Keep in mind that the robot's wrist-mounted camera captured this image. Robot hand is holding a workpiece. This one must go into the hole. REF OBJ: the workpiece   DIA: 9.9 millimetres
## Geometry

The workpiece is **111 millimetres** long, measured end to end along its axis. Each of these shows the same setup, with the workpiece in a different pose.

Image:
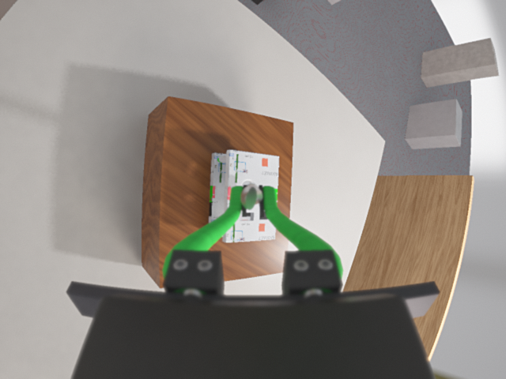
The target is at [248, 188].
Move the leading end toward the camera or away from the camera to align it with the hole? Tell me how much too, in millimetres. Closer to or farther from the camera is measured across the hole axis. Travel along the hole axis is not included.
2 mm away

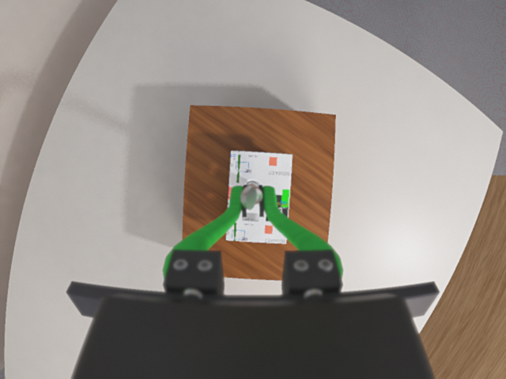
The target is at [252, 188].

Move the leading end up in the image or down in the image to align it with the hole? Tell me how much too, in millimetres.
0 mm

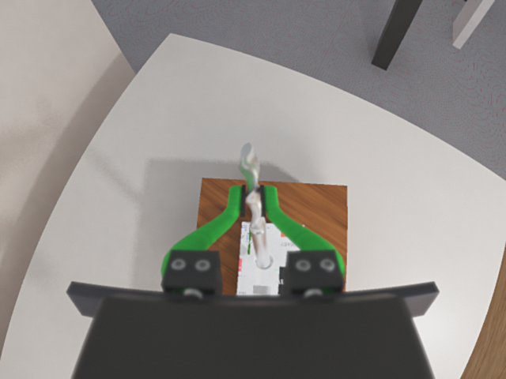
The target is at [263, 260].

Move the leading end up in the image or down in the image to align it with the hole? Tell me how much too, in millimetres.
2 mm up

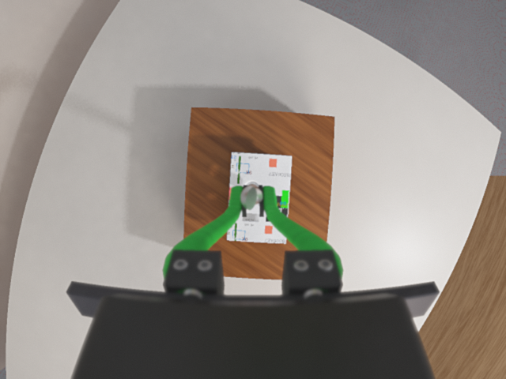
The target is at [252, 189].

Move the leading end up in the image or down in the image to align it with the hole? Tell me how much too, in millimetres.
1 mm down

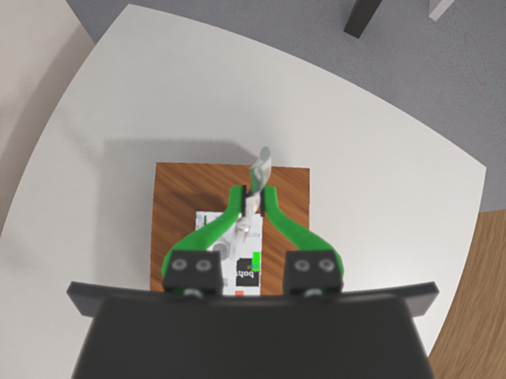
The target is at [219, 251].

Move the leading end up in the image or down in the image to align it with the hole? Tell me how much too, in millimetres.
3 mm up

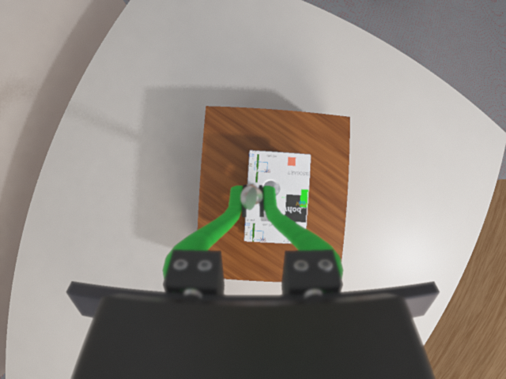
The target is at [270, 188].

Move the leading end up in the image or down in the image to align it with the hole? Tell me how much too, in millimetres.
0 mm

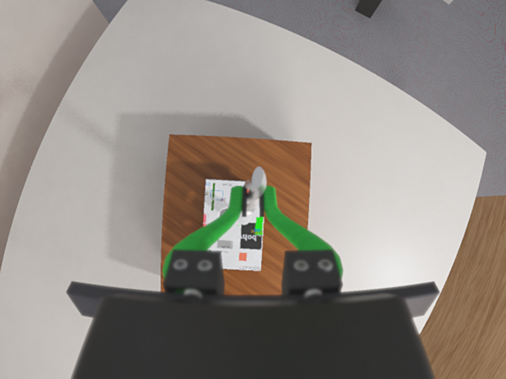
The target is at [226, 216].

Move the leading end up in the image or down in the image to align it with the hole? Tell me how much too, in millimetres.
1 mm up

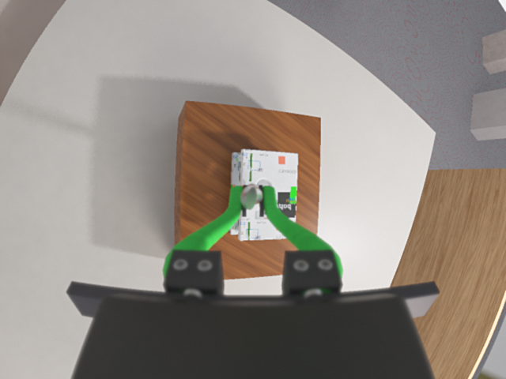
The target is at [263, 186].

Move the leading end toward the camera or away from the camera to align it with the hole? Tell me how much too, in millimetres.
12 mm away
